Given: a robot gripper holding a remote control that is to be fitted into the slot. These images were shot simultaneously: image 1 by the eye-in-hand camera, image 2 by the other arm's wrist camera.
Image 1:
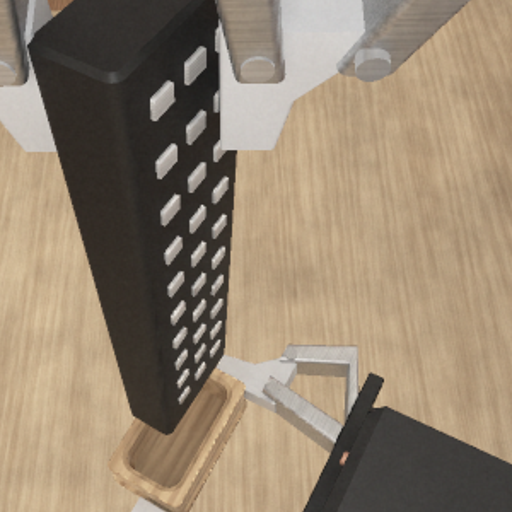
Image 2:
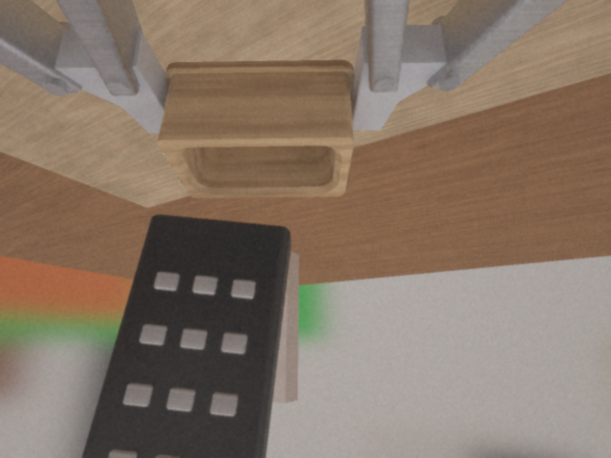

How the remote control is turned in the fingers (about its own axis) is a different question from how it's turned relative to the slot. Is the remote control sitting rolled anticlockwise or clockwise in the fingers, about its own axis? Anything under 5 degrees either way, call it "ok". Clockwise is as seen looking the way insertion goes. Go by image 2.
clockwise
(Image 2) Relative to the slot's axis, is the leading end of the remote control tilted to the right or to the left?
right
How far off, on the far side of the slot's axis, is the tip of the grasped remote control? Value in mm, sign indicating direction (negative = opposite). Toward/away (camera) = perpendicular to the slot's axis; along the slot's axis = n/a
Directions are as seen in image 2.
6.3
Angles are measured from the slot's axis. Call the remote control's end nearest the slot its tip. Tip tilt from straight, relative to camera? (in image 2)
3.8° toward the camera.
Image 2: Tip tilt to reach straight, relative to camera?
3.8° away from the camera.
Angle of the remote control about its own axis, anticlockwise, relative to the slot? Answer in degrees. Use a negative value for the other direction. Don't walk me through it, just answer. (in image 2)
-1.5
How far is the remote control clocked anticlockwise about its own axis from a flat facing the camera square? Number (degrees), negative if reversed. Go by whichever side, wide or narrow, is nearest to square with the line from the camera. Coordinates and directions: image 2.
15.3
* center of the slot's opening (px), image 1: (178, 424)
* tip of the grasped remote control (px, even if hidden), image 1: (179, 381)
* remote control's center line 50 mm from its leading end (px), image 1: (172, 302)
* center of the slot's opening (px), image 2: (261, 172)
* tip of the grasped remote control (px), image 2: (225, 229)
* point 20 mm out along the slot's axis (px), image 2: (258, 238)
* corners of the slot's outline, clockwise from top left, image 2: (176, 151), (337, 149), (332, 190), (199, 192)
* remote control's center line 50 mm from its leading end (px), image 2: (183, 441)
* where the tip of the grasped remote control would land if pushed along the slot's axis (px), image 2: (230, 181)
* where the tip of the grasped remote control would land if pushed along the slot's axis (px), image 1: (181, 394)
